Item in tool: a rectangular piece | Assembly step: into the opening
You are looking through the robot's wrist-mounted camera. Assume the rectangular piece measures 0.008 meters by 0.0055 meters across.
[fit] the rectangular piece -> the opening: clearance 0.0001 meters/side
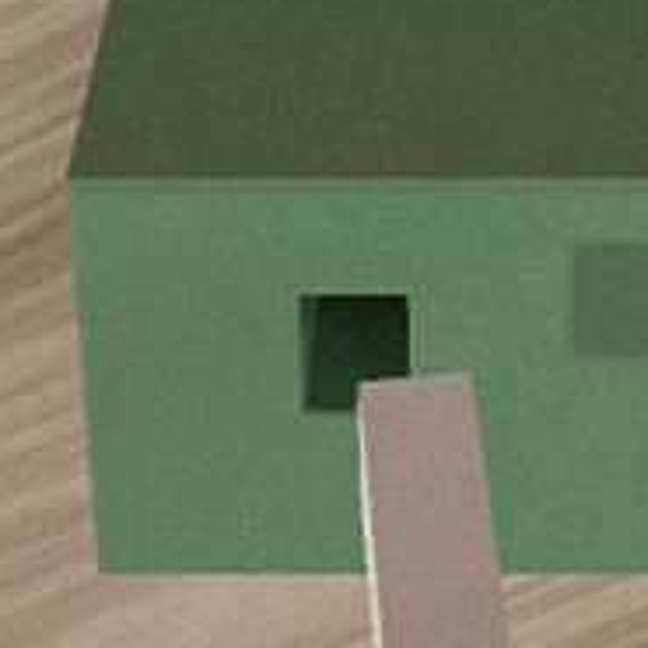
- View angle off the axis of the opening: 44°
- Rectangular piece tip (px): [415, 438]

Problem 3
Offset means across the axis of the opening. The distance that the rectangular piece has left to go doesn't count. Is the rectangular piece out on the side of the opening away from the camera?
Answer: No

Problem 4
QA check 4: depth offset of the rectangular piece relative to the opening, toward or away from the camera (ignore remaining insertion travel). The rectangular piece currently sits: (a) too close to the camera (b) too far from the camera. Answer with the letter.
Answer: a
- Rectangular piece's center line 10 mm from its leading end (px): [435, 608]

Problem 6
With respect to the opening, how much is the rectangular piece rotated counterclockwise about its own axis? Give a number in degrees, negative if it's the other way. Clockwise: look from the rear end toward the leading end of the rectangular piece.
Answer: 0

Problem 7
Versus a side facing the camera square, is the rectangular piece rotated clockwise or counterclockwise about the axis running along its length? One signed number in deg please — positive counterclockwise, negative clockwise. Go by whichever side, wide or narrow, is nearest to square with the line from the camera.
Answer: -4
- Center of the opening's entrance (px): [356, 355]
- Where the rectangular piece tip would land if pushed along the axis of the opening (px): [422, 295]
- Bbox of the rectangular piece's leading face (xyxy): [358, 371, 471, 504]
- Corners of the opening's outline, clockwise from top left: [300, 296], [408, 296], [410, 413], [305, 413]

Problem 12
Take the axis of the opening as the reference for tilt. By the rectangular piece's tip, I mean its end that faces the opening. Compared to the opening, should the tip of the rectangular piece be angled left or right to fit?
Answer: Right.
